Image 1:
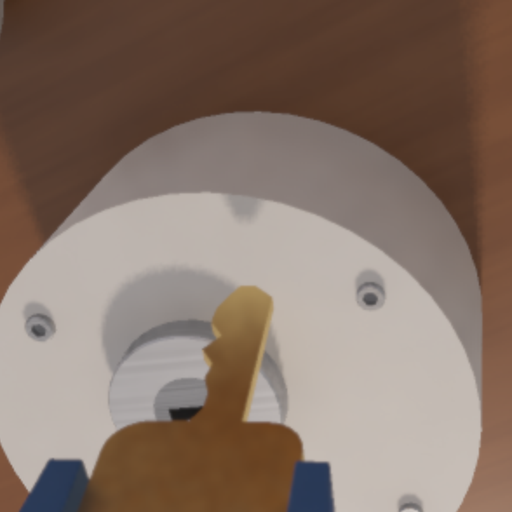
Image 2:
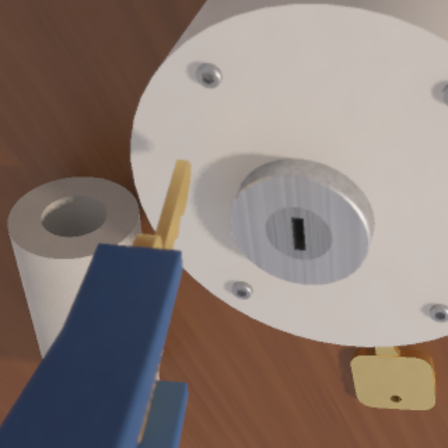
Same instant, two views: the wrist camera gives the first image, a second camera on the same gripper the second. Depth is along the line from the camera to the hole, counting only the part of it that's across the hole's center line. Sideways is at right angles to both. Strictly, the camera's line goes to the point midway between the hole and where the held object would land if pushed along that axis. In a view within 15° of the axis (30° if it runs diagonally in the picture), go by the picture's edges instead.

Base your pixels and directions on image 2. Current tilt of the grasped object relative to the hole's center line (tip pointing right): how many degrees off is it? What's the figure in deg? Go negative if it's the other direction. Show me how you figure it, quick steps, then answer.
Tip at (185, 168)
20 mm back along its center line: (168, 231)
If it were straight, that would be at (150, 230)
The difference has a component of 16.6 px right
At about 5.38 px/mm, that's 16.6 / 5.38 = 3.1 mm
Its rear end leans asin(3.1 / 20) = 9° that way, so its tip points left
Answer: -9
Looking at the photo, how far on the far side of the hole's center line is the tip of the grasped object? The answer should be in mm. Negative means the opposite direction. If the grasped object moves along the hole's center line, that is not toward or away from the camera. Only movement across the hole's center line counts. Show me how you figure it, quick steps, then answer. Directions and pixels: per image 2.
Image 2: tip at (185, 168), hole at (298, 234)
Image 1: tip at (249, 291), hole at (195, 412)
Let g be the gap along the axis, d the offset away from image 2's camera, and s the offset to the right in image 2
s ≈ -27.4 mm
In image 2 it looks -5.1 mm out along the axis: 0.69 g + 0.72 d + 0.08 s = -5.1
In image 1 it looks 0.1 mm across the axis (right is positive): -0.99 d + 0.15 s = 0.1
Solving: g = 0.2 mm, d = -4.3 mm
Answer: -4.3
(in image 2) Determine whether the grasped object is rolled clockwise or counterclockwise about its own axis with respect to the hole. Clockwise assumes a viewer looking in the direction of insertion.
clockwise
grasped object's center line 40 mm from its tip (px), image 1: (202, 464)
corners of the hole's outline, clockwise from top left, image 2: (291, 216), (303, 218), (306, 250), (294, 249)
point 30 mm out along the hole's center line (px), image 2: (262, 336)
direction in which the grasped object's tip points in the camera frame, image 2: [0.00, -0.66, 0.75]
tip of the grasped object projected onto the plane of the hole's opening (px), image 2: (186, 167)
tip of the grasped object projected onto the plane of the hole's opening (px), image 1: (249, 290)
